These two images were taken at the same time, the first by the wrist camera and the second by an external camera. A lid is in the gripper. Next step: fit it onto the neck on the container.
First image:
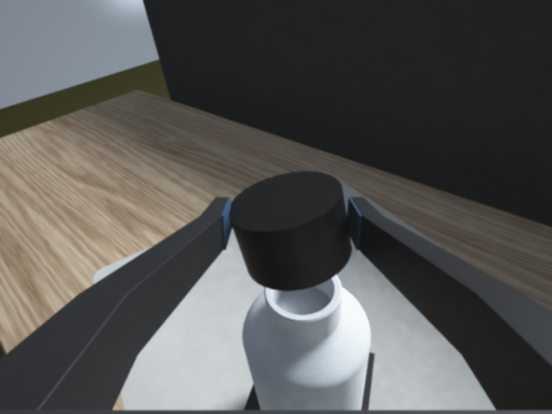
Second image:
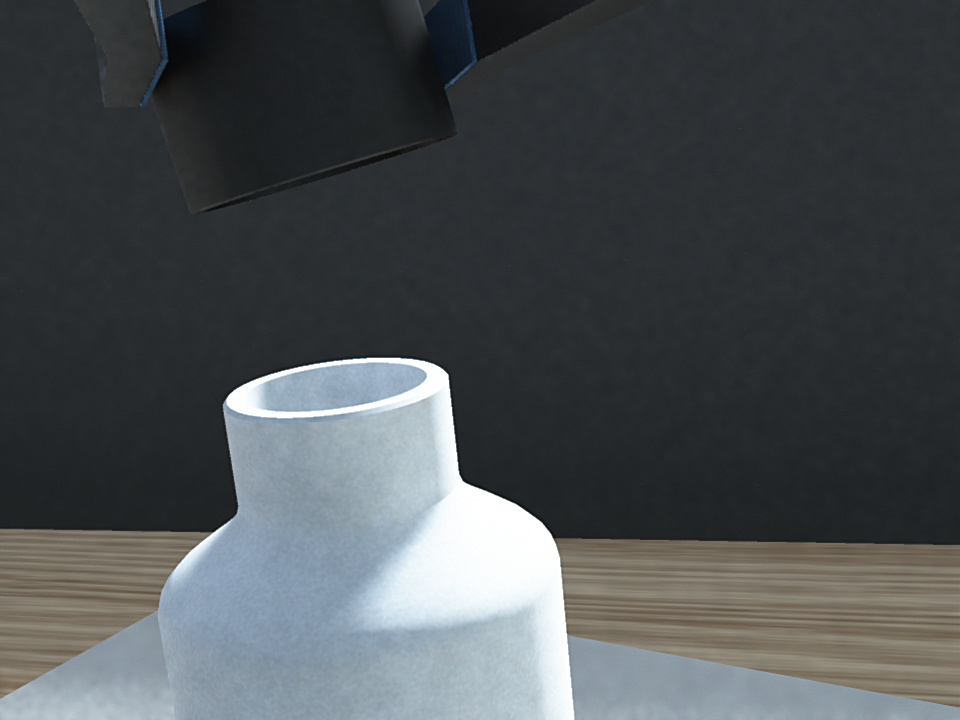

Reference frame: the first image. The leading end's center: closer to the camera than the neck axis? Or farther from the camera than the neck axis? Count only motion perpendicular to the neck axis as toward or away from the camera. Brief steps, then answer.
The first image: leading end at (298, 253), neck at (302, 287)
The second image: leading end at (326, 174), neck at (335, 385)
Let g be the gap along the axis, d the offset away from the first image's camera, and s the offset to the right in the first image
s ≈ -0.9 mm
In the first image it looks 13.8 mm out along the axis: 0.63 g + 0.78 d = 13.8
In the second image it looks 33.0 mm out along the axis: 0.97 g + 0.23 d + 0.07 s = 33.0
Solving: g = 37.0 mm, d = -12.2 mm
Answer: Closer
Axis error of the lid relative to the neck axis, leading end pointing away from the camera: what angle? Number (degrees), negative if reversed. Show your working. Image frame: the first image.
Leading end at (298, 253)
20 mm back along its center line: (287, 212)
If it were straight, that would be at (295, 215)
The difference has a component of 4.8 px farther from the camera
At about 1.66 px/mm, that's 4.8 / 1.66 = 2.9 mm
Its top leans asin(2.9 / 20) = 8° that way, so its leading end points closer to the camera
Answer: -8
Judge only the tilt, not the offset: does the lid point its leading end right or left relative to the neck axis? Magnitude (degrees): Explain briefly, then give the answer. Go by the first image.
Leading end at (298, 253)
20 mm back along its center line: (287, 212)
If it were straight, that would be at (295, 215)
The difference has a component of 7.6 px left
At about 2.64 px/mm, that's 7.6 / 2.64 = 2.9 mm
Its top leans asin(2.9 / 20) = 8° that way, so its leading end points right
Answer: Right, 8°
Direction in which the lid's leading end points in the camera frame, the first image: [0.23, 0.85, 0.48]
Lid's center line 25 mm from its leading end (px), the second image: (275, 17)
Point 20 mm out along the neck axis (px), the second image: (320, 271)
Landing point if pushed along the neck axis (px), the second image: (355, 400)
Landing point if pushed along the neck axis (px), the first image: (302, 307)
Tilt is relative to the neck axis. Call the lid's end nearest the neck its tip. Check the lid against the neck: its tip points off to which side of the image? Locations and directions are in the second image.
Right
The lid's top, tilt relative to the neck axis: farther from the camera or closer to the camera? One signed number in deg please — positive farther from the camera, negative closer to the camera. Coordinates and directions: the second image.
+5
